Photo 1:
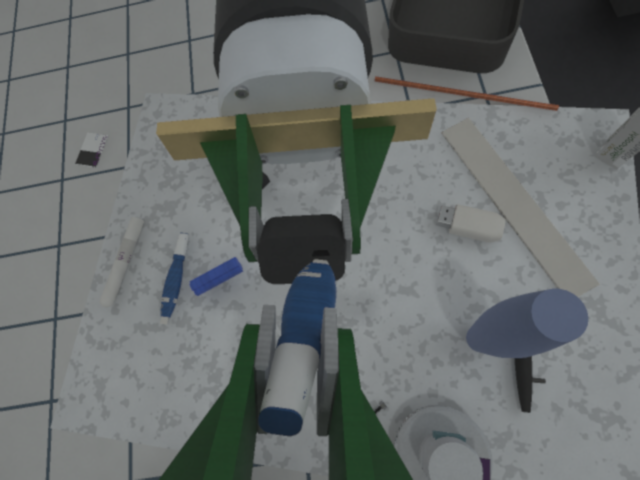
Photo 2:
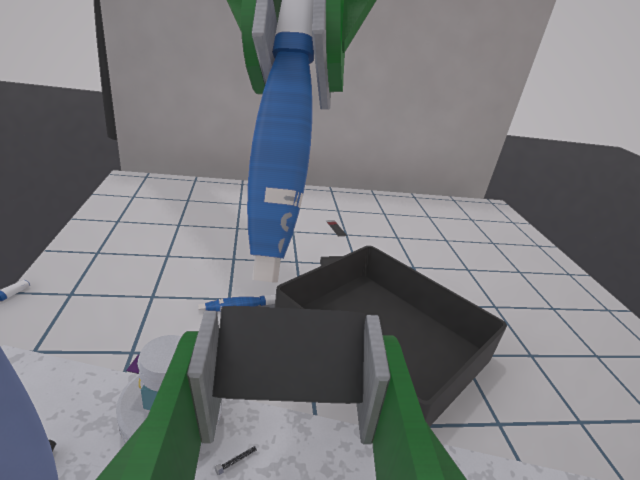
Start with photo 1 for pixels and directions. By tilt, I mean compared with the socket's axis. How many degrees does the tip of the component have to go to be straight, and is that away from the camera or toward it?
10°, toward the camera
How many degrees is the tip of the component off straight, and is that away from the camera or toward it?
10°, away from the camera
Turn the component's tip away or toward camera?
toward
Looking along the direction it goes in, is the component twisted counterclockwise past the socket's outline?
No.
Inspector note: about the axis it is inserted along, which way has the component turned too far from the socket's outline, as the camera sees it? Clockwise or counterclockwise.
clockwise
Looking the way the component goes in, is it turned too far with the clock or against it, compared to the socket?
With it
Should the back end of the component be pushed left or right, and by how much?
Right, 5°
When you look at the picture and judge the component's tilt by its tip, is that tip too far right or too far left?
The tip is too far right.
